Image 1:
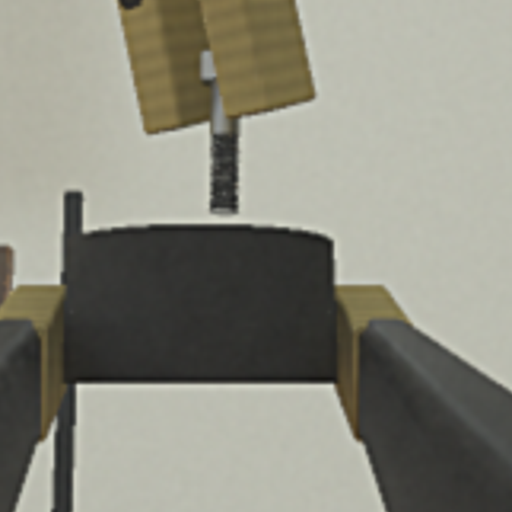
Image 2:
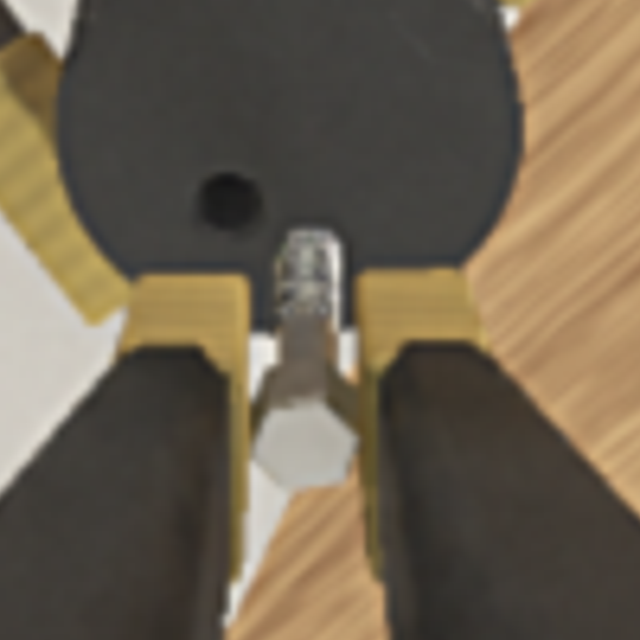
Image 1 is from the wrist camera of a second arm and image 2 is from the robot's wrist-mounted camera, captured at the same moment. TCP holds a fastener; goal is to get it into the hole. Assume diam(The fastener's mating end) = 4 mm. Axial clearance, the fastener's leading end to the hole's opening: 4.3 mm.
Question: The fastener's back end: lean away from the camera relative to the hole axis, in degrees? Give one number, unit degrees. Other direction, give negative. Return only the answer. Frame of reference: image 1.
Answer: -1
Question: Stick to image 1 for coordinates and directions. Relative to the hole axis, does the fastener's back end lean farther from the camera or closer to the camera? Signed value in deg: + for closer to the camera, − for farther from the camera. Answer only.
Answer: 1
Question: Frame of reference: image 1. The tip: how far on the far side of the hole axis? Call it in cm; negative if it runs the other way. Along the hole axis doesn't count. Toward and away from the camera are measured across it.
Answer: 0.42
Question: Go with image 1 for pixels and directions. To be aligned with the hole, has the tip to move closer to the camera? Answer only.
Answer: Yes
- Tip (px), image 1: (224, 213)
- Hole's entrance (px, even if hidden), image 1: (254, 243)
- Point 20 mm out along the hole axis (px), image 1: (251, 83)
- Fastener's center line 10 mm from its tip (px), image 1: (225, 134)
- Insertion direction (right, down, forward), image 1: [0.00, 0.95, -0.31]
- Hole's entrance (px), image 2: (228, 206)
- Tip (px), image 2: (309, 252)
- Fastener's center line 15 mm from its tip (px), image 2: (306, 386)
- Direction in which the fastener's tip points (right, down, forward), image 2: [0.02, -0.35, 0.94]
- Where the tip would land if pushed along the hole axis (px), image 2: (308, 218)
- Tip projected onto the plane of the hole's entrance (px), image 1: (224, 248)
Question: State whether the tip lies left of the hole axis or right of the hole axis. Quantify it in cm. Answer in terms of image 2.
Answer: 0.55 cm right
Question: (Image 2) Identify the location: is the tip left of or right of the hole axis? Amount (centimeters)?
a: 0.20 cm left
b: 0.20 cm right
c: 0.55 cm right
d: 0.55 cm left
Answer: c
